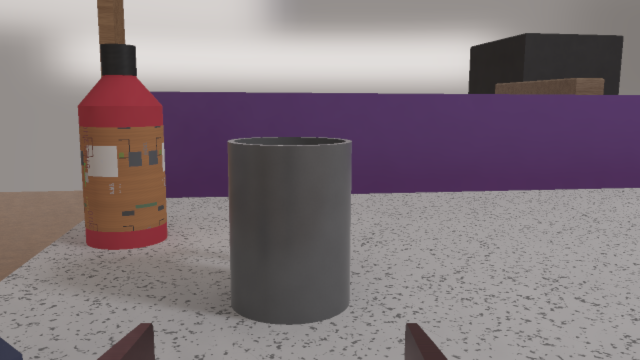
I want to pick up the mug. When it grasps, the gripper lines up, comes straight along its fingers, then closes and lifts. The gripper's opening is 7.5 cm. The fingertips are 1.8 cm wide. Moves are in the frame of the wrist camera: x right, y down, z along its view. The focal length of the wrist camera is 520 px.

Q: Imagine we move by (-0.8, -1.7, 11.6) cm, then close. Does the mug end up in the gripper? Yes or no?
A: No

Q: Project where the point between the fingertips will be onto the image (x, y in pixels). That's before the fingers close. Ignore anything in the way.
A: (280, 245)
